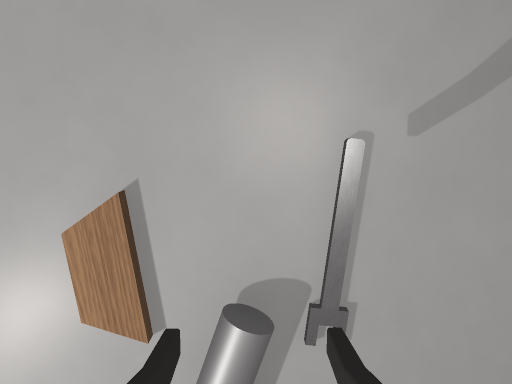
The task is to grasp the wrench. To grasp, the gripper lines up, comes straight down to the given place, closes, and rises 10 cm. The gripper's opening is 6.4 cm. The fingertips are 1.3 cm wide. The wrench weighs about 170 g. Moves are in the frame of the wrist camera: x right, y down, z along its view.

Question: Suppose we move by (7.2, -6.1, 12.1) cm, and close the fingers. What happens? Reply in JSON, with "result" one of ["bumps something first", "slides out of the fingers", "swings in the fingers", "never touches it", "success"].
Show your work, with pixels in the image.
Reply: Open fingertips: (306, 198) and (389, 198)
Their height above the table: 0.5 cm
Way in: clear.
The fingers overlap it by 0.3 cm from their tips.
Width at the pads: 1.4 cm
Once gripped, the pads press on it head-on.
Weight: about 170 g
Center of mass: (337, 255), 4.6 cm horizontally from the middle of where it's gripped
The pads can hold that.
Answer: {"result": "success"}

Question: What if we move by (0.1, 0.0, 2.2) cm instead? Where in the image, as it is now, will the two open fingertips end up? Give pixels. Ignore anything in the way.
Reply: (191, 323) and (319, 323)

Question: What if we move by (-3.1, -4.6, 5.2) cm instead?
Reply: (145, 225) and (255, 224)

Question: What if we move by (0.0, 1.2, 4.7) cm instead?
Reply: (197, 328) and (310, 327)

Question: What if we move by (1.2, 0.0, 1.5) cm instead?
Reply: (211, 328) and (345, 327)

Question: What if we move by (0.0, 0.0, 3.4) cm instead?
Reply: (193, 315) and (314, 314)

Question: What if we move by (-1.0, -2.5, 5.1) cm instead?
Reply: (180, 262) and (291, 261)

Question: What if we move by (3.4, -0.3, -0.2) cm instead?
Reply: (258, 337) and (406, 336)
